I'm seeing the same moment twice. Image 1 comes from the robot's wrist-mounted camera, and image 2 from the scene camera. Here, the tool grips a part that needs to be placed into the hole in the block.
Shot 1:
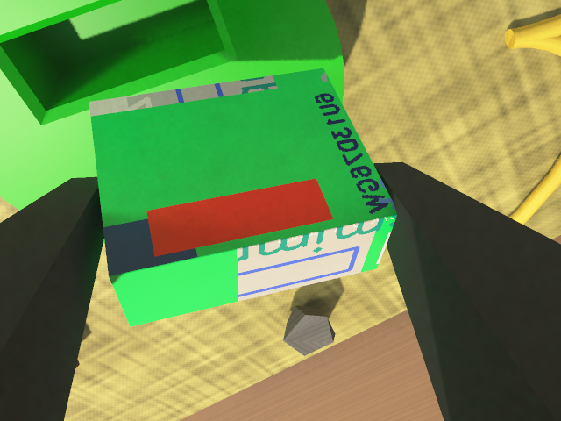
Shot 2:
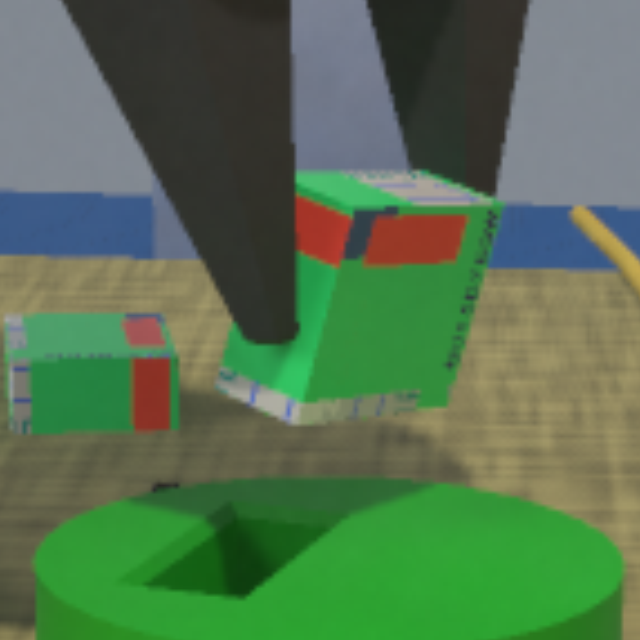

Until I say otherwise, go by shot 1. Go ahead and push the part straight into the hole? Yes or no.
No. Swing the part's tail end 9 deg to the left and 11 deg nearer to the camera, pivoting on its leading end. Twist it 16 deg anticlockwise, as seen from its tail end. Shift the part 1.92 cm to the left and 0.18 cm nearer to the camera. Then slide it straight in.

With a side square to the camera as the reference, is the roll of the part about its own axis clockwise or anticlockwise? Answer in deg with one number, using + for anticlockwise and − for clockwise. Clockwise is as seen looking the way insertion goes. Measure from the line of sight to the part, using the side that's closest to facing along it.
-10

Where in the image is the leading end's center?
(213,117)

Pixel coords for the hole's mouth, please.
(115,50)

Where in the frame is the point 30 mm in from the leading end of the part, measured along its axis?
(253,247)

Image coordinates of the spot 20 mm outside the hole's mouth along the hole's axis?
(107,99)

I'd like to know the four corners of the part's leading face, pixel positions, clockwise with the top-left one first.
(88,101), (323,67), (313,129), (108,164)

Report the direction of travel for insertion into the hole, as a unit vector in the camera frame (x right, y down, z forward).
[-0.16, -0.66, 0.73]

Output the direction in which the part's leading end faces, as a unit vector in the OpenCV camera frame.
[-0.28, -0.78, 0.56]

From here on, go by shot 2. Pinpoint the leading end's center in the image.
(334,398)

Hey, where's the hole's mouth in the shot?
(236,547)

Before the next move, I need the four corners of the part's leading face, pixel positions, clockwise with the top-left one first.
(214,388), (369,372), (447,406), (296,426)

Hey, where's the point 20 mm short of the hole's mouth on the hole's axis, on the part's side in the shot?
(237,422)

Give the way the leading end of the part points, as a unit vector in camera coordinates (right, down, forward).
[-0.27, 0.93, 0.26]

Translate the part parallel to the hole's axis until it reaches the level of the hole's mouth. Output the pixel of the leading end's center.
(333,524)

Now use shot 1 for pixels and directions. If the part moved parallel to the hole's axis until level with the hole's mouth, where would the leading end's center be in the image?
(207,66)

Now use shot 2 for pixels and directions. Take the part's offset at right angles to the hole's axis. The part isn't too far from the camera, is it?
Yes, it is.

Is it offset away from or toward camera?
Away
